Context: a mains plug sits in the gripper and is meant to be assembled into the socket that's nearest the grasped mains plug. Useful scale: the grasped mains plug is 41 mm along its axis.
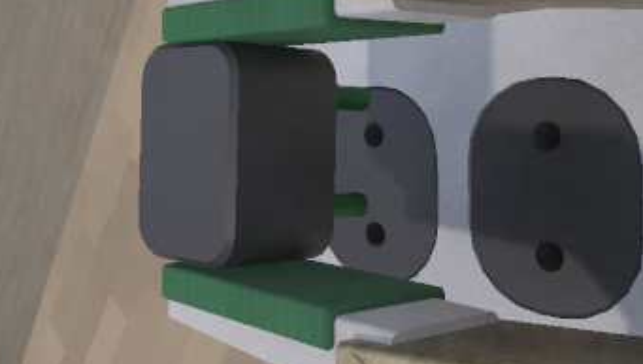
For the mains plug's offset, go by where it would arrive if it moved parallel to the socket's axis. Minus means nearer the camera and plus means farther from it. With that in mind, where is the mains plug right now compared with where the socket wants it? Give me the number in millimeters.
-7.0 mm
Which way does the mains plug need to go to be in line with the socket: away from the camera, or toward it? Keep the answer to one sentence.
It needs to go away from the camera.
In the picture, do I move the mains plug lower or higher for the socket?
Move it lower in the picture.
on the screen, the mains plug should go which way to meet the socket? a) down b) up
a
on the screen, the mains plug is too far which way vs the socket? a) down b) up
b
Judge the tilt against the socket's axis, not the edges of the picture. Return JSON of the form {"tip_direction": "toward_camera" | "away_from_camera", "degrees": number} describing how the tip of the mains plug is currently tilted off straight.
{"tip_direction": "away_from_camera", "degrees": 4}
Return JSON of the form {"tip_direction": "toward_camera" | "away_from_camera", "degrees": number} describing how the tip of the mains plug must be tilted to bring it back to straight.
{"tip_direction": "toward_camera", "degrees": 4}
